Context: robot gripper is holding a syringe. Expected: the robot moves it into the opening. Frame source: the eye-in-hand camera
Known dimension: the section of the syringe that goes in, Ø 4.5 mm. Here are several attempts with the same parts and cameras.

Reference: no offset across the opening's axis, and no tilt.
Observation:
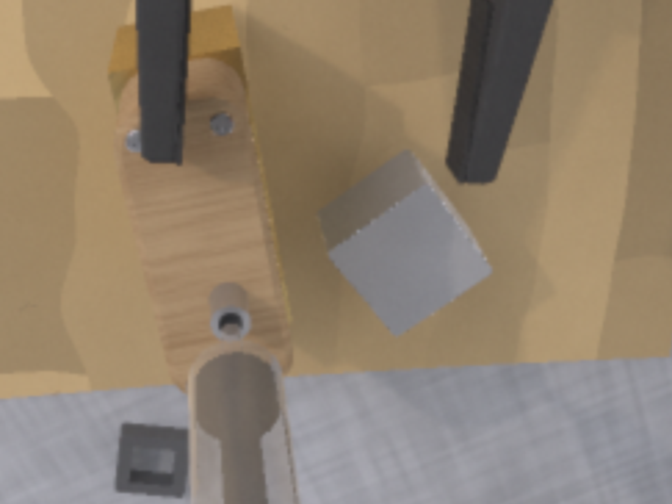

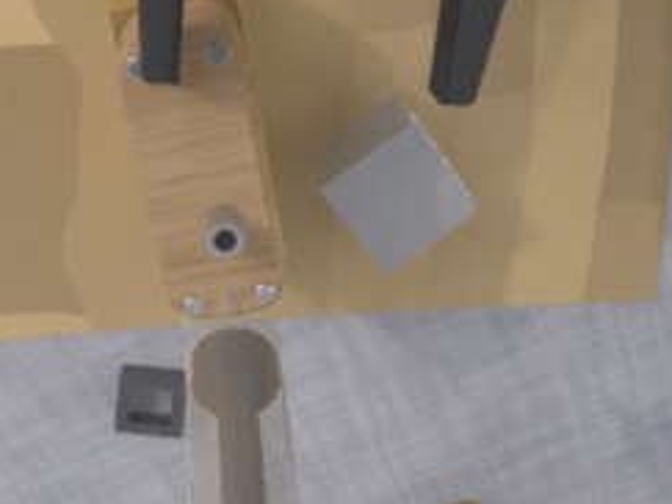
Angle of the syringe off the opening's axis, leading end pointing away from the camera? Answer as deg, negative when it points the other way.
-5.9
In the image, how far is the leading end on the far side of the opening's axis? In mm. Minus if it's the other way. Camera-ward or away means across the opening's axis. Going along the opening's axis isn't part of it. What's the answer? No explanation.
2
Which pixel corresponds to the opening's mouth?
(225, 240)
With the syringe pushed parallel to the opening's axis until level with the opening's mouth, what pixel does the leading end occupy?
(225, 250)
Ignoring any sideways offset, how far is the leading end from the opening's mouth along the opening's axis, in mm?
23 mm

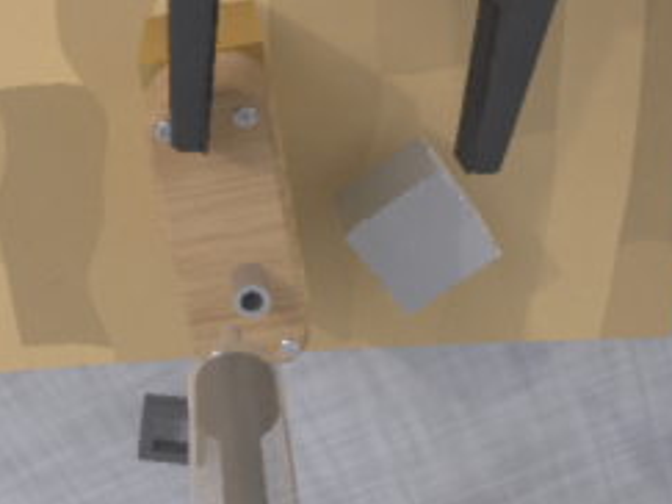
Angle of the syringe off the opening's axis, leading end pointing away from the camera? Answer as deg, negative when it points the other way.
1.3
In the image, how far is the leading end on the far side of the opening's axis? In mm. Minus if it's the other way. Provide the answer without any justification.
-4
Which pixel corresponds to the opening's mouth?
(251, 301)
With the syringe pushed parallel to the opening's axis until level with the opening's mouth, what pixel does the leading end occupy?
(229, 286)
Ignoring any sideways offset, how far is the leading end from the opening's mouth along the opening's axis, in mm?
20 mm

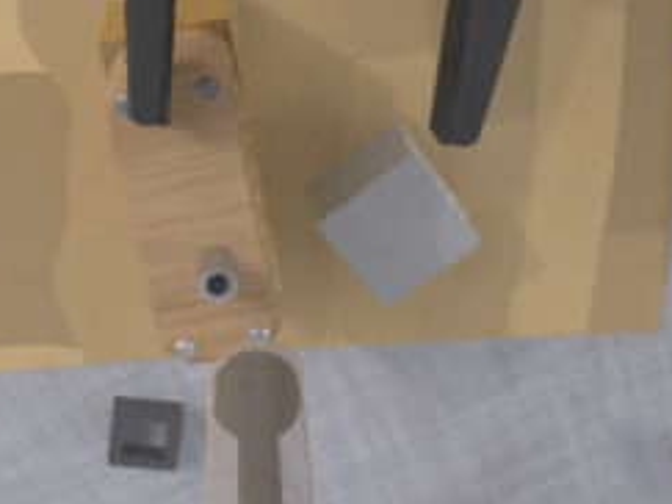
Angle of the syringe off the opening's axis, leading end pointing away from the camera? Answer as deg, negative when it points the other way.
-0.2
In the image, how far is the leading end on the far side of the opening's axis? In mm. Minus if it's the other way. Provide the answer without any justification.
5
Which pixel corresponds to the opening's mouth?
(218, 285)
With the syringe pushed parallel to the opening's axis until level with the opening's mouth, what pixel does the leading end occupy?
(251, 305)
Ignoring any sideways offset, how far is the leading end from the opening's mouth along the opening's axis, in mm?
10 mm

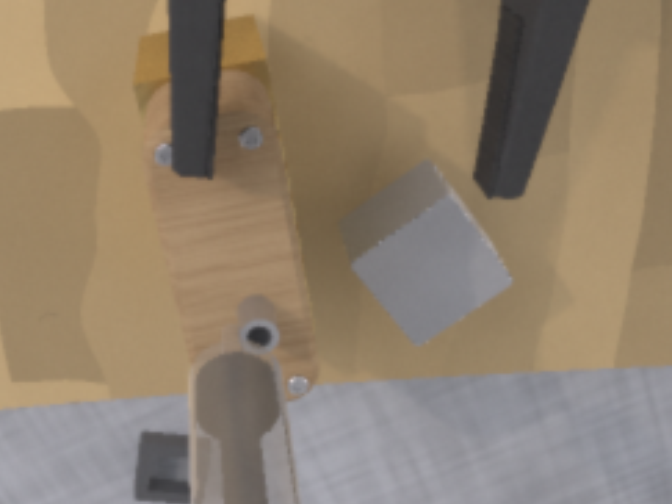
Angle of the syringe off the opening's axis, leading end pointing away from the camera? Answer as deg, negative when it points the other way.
0.0
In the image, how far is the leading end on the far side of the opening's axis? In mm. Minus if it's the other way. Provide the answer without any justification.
-3
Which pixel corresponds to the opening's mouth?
(259, 337)
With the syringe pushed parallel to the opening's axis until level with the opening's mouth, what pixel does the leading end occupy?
(230, 326)
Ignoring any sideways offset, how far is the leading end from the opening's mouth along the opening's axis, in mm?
2 mm
